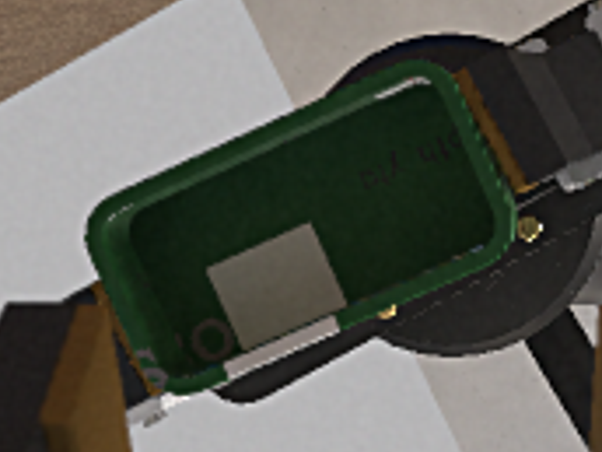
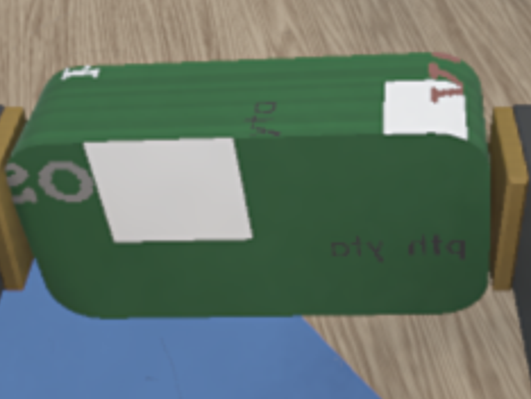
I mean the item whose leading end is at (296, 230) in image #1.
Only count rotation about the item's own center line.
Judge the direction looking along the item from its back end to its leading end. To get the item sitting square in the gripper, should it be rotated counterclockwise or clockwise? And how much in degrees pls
5 degrees clockwise
